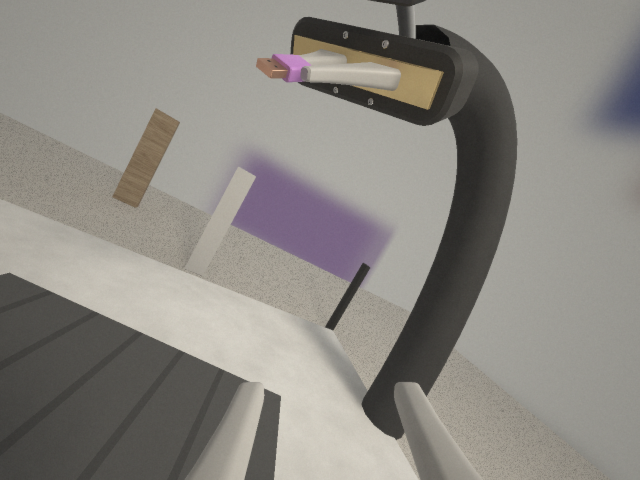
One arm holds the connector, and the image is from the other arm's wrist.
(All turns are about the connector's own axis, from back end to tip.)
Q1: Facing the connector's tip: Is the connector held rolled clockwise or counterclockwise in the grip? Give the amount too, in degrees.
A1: 16 degrees clockwise

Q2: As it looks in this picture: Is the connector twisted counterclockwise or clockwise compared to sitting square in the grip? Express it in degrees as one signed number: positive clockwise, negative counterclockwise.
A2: 16
